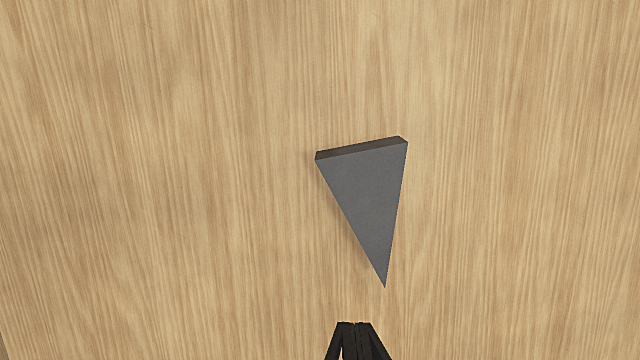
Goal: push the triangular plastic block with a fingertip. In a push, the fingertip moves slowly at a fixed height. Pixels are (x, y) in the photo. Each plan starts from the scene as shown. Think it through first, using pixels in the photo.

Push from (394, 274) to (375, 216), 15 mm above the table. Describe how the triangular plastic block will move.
Center of mass: (366, 193)
Looking along the push, its line passes 1 mm right of the center of mass.
The fingertip meets that side 65° from head-on, so it slides along it, and the force ends up left of the center of mass.
That turns it clockwise.
Answer: It slides, and turns clockwise by about 25° (seen from above).

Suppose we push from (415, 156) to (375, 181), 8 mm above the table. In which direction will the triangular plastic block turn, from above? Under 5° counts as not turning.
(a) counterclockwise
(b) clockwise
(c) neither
Center of mass: (366, 193)
Looking along the push, its line passes 2 mm right of the center of mass.
The fingertip meets that side 39° from head-on, so it slides along it, and the force ends up right of the center of mass.
That turns it counterclockwise.
Answer: a

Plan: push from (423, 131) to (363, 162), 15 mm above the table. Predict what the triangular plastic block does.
Center of mass: (366, 193)
Looking along the push, its line passes 24 mm right of the center of mass.
Pushing on the right turns it counterclockwise.
Answer: It slides, and turns counterclockwise by about 35° (seen from above).

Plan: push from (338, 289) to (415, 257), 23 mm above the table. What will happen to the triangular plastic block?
Center of mass: (366, 193)
Looking along the push, its line passes 69 mm right of the center of mass.
Pushing on the right turns it counterclockwise.
Answer: It slides, and turns counterclockwise by about 30° (seen from above).

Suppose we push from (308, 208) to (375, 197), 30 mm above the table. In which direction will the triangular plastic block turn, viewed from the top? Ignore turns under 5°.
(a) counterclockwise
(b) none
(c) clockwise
Center of mass: (366, 193)
Looking along the push, its line passes 1 mm right of the center of mass.
That leaves almost no lever to turn it.
Answer: b

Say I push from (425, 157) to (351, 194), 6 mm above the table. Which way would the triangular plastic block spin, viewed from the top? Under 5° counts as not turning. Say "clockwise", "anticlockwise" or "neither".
Center of mass: (366, 193)
Looking along the push, its line passes 1 mm right of the center of mass.
The fingertip meets that side 34° from head-on, so it slides along it, and the force ends up right of the center of mass.
That turns it counterclockwise.
Answer: anticlockwise

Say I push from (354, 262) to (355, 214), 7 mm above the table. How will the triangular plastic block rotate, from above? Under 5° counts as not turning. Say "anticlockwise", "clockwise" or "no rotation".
Center of mass: (366, 193)
Looking along the push, its line passes 8 mm left of the center of mass.
The fingertip meets that side 62° from head-on, so it slides along it, and the force ends up right of the center of mass.
That turns it counterclockwise.
Answer: anticlockwise

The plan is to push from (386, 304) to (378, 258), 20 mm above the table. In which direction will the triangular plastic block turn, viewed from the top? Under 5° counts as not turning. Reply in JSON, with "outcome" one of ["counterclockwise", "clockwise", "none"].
Center of mass: (366, 193)
The line of the push goes through the center of mass.
That leaves almost no lever to turn it.
Answer: {"outcome": "none"}
